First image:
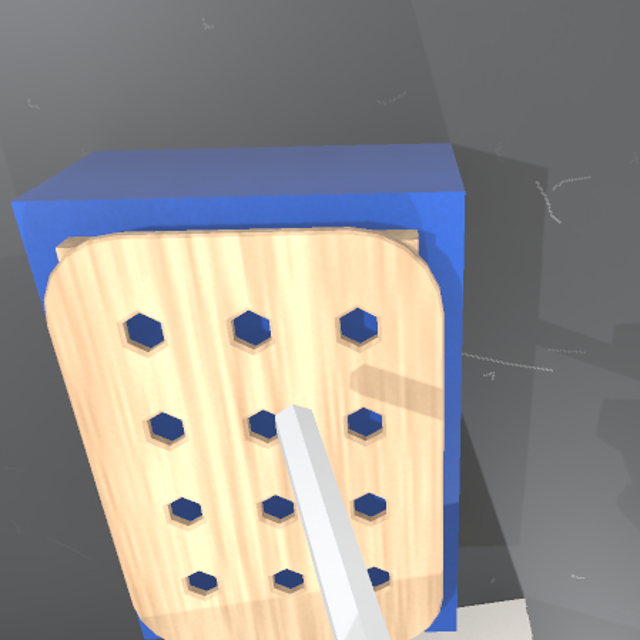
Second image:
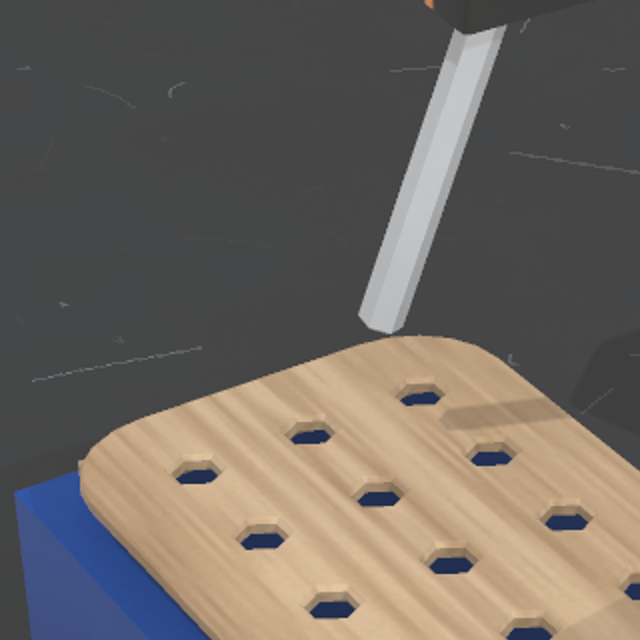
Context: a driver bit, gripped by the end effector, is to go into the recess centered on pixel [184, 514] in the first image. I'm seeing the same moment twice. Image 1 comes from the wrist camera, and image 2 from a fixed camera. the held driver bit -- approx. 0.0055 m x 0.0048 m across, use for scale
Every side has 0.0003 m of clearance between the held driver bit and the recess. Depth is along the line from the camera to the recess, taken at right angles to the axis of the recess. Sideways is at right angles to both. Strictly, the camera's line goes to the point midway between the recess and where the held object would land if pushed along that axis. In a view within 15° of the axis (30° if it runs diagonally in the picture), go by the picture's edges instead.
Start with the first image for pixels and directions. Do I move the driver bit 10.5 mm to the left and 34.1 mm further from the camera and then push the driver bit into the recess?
No. Tilt the driver bit's back end 19 deg to the left and 2 deg nearer to the camera, pivoting on its leading end. Then make that move, and slide it straight in.
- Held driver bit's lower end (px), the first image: (293, 419)
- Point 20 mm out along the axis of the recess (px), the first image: (149, 603)
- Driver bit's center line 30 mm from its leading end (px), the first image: (351, 606)
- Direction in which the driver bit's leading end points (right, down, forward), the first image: [-0.31, -0.62, 0.72]
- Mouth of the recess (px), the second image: (331, 601)
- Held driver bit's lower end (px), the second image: (379, 323)
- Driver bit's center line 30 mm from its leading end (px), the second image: (454, 104)
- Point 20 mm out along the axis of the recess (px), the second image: (320, 448)
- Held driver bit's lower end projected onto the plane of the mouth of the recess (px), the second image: (386, 430)
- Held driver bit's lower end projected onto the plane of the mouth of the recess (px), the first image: (306, 365)

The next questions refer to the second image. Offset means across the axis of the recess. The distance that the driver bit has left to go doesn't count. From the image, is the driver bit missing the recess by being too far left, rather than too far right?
No

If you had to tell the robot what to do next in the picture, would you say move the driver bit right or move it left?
I'd say move it left.

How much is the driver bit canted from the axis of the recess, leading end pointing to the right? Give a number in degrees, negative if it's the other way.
-20

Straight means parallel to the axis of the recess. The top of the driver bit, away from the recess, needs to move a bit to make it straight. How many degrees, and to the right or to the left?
20° to the left
